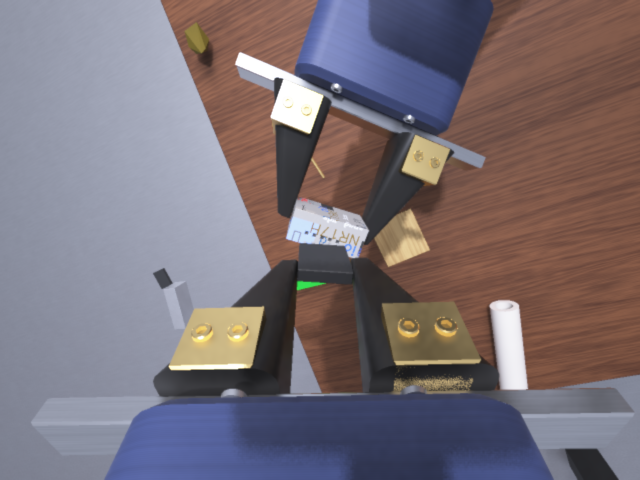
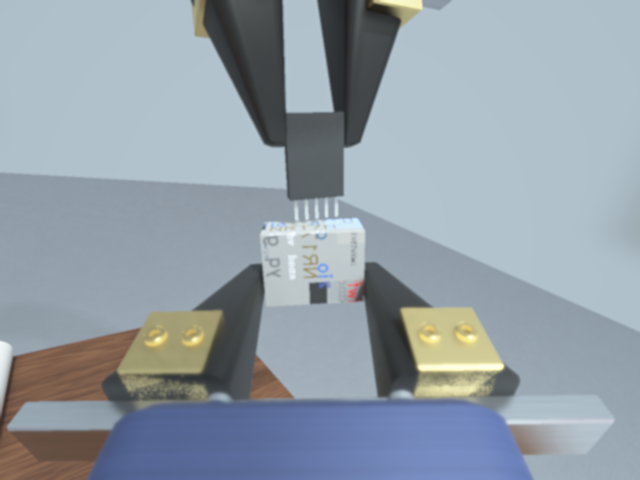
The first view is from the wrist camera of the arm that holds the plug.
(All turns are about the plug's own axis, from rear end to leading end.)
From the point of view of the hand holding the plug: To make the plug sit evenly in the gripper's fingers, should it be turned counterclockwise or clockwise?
counterclockwise
